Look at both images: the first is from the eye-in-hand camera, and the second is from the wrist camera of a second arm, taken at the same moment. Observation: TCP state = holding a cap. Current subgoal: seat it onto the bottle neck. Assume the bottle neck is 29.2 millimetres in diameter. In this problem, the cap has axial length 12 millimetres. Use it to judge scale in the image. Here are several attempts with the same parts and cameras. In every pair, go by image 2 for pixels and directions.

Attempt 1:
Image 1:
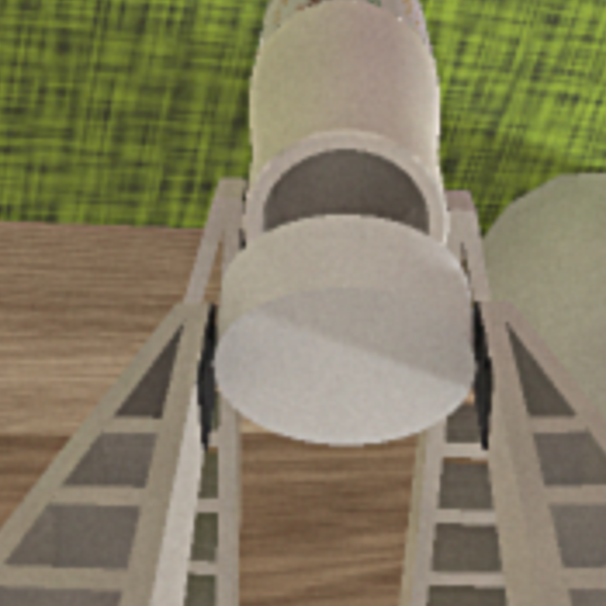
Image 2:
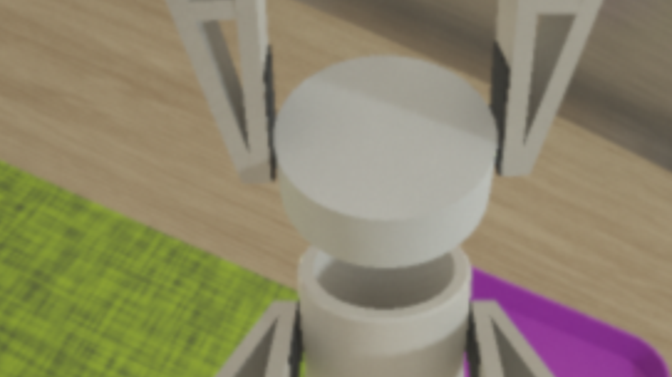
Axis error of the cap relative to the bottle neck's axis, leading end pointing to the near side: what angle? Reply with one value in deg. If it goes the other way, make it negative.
-20.7
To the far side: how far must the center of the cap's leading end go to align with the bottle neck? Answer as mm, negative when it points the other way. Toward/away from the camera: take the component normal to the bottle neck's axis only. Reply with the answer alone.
2
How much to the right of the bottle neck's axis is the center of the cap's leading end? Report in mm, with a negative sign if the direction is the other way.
0
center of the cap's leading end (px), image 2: [384, 182]
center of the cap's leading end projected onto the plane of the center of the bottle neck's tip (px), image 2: [384, 272]

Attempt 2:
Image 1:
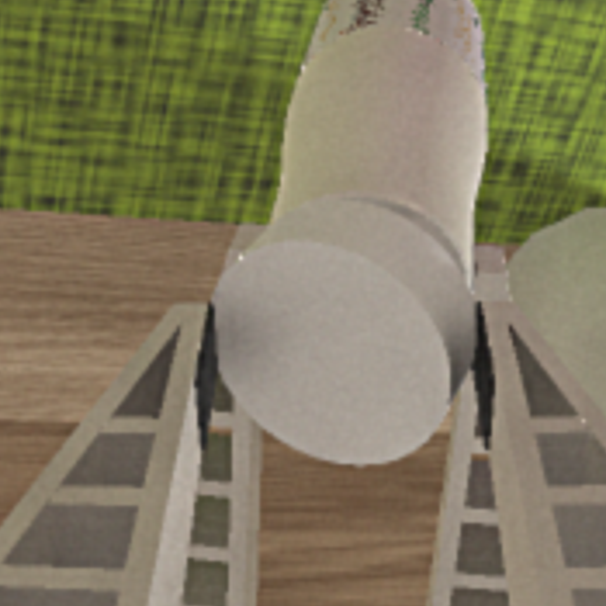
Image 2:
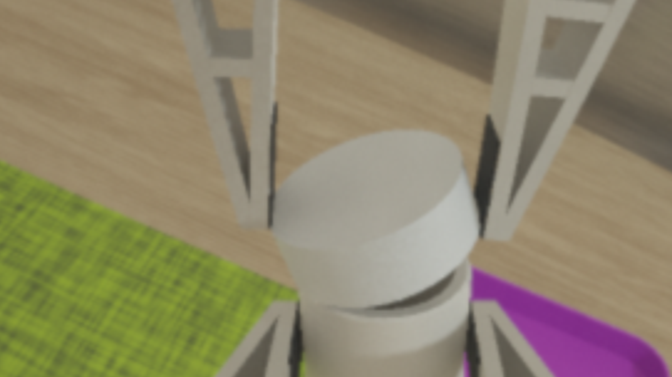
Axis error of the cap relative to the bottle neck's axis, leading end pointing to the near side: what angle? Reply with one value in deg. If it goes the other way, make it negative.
-1.5
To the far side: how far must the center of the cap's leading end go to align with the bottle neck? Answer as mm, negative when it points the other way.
0
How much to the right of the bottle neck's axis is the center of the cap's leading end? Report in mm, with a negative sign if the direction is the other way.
0
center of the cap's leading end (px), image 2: [384, 242]
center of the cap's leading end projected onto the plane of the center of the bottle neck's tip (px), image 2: [384, 266]

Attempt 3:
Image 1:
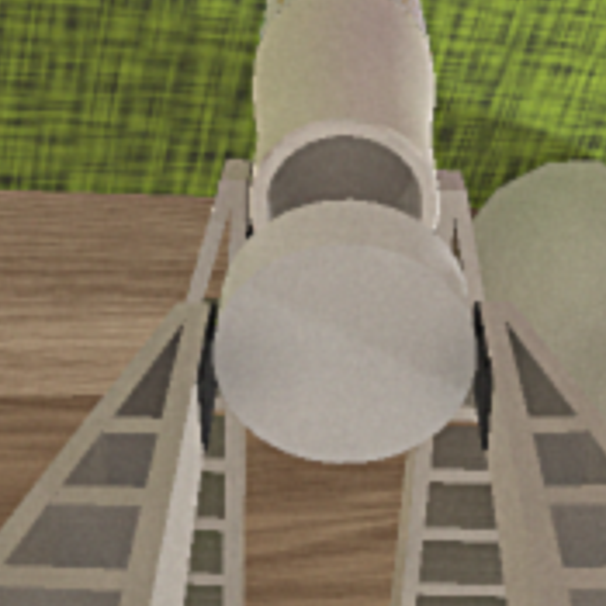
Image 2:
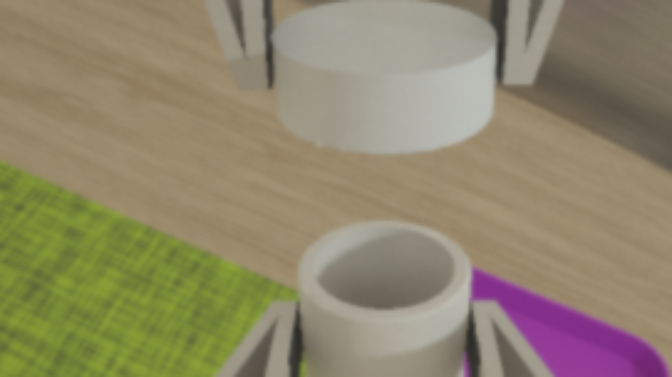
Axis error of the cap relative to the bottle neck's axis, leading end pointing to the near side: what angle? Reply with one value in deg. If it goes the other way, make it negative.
0.0
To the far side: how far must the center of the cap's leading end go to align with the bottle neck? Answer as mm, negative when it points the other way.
0
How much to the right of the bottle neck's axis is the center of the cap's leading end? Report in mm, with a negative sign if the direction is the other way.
0
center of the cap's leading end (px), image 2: [384, 105]
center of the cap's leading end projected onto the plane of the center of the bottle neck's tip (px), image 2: [384, 265]

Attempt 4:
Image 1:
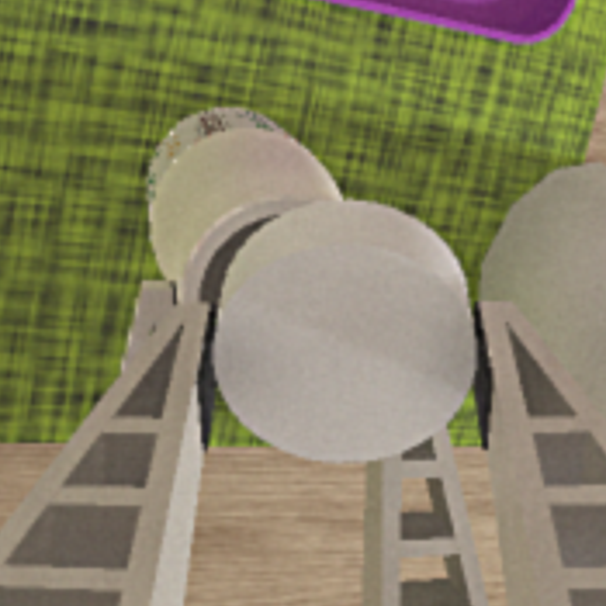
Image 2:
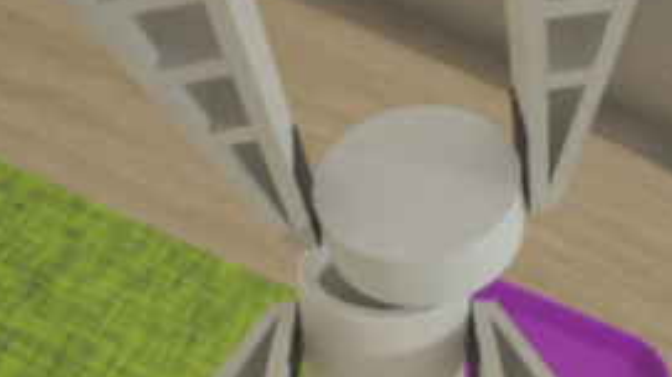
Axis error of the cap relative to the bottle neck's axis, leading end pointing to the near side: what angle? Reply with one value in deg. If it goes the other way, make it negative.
-17.7
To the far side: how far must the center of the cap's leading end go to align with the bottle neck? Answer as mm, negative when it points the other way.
-1
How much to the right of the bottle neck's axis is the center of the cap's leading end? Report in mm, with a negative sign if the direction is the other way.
7
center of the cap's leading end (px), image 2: [424, 225]
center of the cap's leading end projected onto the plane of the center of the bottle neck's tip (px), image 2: [423, 263]

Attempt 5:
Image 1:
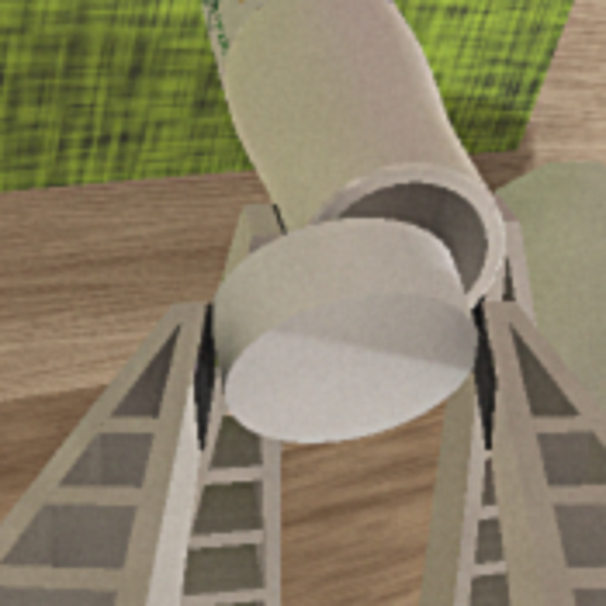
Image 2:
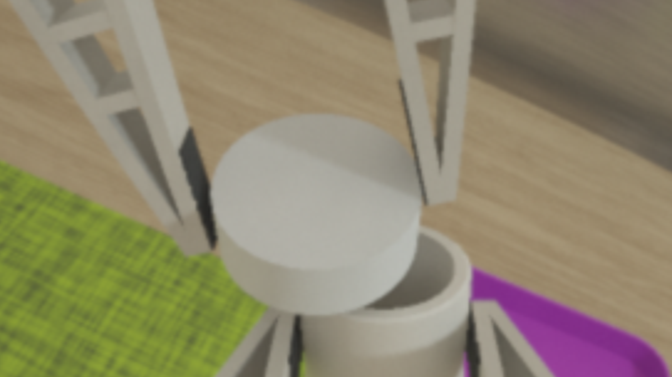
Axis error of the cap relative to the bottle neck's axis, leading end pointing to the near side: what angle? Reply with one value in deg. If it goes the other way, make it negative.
-17.2
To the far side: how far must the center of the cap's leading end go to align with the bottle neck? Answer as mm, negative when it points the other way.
0
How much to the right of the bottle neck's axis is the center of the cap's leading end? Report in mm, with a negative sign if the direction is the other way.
-11
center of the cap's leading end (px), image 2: [317, 233]
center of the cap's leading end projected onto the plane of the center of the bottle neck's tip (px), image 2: [319, 268]
